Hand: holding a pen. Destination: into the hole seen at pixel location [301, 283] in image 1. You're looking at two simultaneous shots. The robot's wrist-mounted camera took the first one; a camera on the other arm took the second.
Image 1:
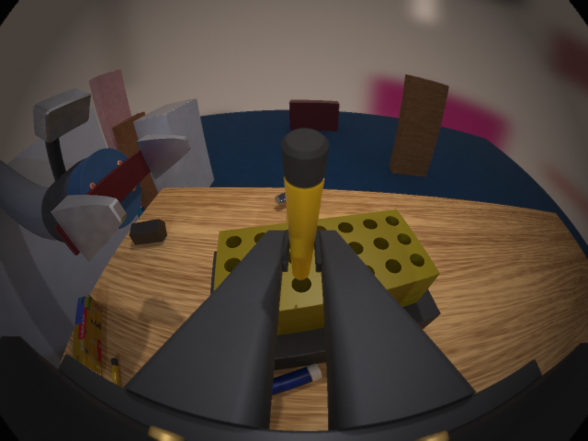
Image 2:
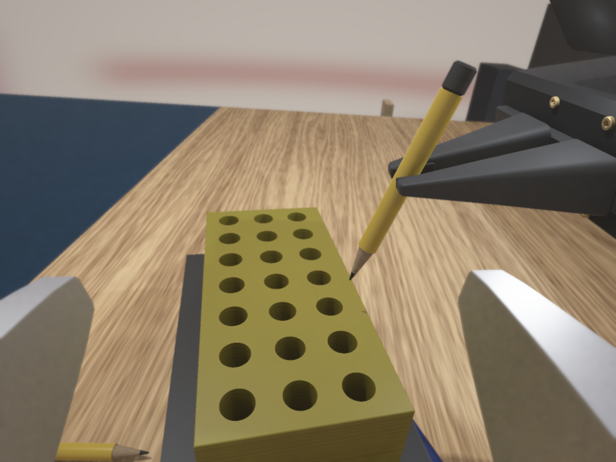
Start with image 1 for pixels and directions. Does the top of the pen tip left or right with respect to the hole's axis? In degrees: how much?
1° right

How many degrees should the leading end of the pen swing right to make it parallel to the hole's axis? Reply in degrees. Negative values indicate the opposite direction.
+1

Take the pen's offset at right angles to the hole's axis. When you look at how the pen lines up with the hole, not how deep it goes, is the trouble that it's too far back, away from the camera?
No

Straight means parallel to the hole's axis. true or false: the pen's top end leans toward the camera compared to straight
true
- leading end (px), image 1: x=300, y=280
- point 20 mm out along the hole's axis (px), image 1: x=301, y=267
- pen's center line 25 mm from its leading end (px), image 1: x=300, y=269
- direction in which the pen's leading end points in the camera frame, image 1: [0.02, 0.50, 0.87]
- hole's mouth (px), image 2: x=329, y=306
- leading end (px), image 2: x=349, y=279
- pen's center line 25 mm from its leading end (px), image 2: x=371, y=240
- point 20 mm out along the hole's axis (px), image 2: x=332, y=275
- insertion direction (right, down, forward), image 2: [-0.05, 0.86, 0.51]
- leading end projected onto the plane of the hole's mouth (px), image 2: x=346, y=307
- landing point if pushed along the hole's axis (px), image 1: x=300, y=294

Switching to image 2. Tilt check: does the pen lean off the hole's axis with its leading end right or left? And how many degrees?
18° left

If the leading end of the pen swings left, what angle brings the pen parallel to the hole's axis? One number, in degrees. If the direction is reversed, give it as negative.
-18

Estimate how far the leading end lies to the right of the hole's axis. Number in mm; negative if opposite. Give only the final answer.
+8.8

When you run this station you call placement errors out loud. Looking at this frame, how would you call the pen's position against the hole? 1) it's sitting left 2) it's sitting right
2
